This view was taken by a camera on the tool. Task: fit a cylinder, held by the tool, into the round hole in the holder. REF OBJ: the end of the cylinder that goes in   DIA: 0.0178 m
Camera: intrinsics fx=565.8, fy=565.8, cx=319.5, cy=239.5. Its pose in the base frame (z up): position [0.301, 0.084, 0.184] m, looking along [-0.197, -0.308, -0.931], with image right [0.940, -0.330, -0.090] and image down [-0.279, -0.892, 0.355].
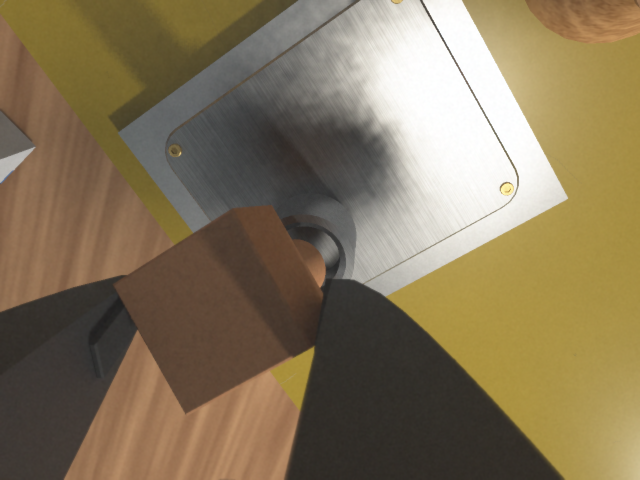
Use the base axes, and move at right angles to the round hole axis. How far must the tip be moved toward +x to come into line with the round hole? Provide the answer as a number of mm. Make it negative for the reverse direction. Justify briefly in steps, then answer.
Move to the right ≈ 1.8 mm, along [0.81, -0.58, 0.00]
Move away from the viewer ≈ -1.5 mm, along [-0.58, -0.81, 0.00]
x: 1.8 × 0.81 + -1.5 × -0.58 = 2.3 mm
So: 2.3
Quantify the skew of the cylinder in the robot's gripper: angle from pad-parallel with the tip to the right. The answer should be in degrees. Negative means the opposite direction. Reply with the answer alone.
7
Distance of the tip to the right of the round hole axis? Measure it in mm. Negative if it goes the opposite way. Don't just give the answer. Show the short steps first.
Tip at [295, 269], round hole at [304, 261]
Gap along the axis ≈ 4.3 mm
Pushed straight in, it lands at [297, 263]
Its miss has a component of 6.2 px to the left
Scale that way ≈ 3.36 px/mm
Offset = 6.2 / 3.36 = 1.8 mm
So: -1.8
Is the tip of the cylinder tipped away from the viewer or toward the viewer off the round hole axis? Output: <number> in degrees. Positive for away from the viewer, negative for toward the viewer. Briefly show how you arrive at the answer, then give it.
Tip at [295, 269]
50 mm back along its center line: [232, 302]
If it were straight, that would be at [264, 366]
The difference has a component of 45.8 px toward the viewer
At about 4.15 px/mm, that's 45.8 / 4.15 = 11.0 mm
Its back end leans asin(11.0 / 50) = 13° that way, so its tip points away from the viewer
So: 13
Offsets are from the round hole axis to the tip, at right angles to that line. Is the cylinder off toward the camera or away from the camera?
away from the camera
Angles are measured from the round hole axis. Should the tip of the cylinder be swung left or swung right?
It should be swung left.
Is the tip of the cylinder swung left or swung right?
It's swung right.
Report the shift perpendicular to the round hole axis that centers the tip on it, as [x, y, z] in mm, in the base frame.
[2.3, 0.1, 0.0]
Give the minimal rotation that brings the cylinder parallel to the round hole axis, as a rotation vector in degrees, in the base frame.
[17, 2, 0]
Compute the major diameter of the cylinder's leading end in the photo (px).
61
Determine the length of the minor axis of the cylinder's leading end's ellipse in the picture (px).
58
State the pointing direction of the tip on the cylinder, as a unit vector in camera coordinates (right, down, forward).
[0.22, -0.08, 0.97]
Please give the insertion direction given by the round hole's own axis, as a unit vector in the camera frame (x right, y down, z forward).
[0.09, -0.35, 0.93]
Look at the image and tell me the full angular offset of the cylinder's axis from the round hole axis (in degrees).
17
